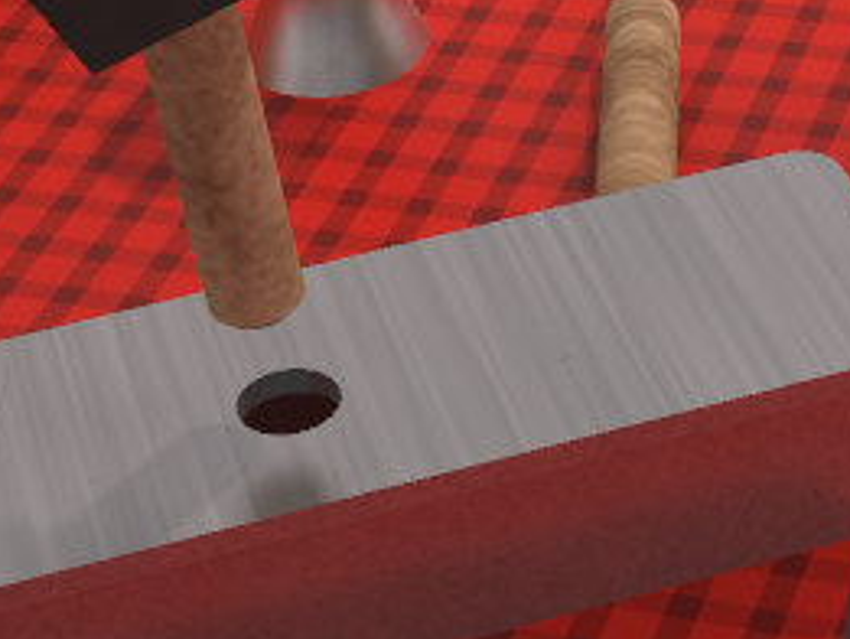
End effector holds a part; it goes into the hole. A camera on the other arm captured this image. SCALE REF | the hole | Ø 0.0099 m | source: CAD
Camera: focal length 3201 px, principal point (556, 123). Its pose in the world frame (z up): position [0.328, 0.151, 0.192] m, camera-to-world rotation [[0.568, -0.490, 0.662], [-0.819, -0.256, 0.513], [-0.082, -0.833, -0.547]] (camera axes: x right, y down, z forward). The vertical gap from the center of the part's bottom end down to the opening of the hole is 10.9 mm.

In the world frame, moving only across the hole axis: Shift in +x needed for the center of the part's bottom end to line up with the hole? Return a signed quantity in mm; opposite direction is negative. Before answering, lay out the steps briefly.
Move right ≈ 1.3 mm, along [0.70, -0.71, 0.00]
Move away from the camera ≈ -0.3 mm, along [0.71, 0.70, 0.00]
x: 1.3 × 0.7 + -0.3 × 0.71 = 0.7 mm
Final answer: 0.7

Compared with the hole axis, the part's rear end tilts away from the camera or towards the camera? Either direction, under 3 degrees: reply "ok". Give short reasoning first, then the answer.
If it were straight, the part would be seen about 54° from end-on
It's seen about 55° from end-on
Its rear end leans 55 - 54 = 1° away from the camera, so its tip points towards the camera
Final answer: ok

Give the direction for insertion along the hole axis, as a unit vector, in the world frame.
[0.00, 0.00, -1.00]

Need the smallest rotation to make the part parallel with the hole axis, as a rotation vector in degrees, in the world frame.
[3, 2, 0]

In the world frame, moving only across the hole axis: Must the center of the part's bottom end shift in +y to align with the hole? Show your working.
Move right ≈ 1.3 mm, along [0.70, -0.71, 0.00]
Move away from the camera ≈ -0.3 mm, along [0.71, 0.70, 0.00]
y: 1.3 × -0.71 + -0.3 × 0.7 = -1.1 mm
Final answer: no

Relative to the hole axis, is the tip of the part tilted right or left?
right

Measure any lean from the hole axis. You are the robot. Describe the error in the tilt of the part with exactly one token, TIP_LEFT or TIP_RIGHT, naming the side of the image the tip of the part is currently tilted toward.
TIP_RIGHT

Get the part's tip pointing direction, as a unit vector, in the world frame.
[0.04, -0.06, -1.00]

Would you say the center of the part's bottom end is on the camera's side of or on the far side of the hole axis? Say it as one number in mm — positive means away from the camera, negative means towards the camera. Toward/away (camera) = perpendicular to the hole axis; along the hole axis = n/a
0.3

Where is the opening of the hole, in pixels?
(288, 401)

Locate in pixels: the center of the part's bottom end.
(259, 306)

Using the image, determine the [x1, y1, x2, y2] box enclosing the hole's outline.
[235, 368, 341, 435]

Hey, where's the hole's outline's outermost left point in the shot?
(235, 410)

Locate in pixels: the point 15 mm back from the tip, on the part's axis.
(225, 171)

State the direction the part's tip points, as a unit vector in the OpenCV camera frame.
[0.15, 0.83, 0.54]

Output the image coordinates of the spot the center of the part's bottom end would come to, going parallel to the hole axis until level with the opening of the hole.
(274, 401)

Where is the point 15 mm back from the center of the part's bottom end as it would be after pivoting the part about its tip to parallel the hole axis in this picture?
(236, 170)
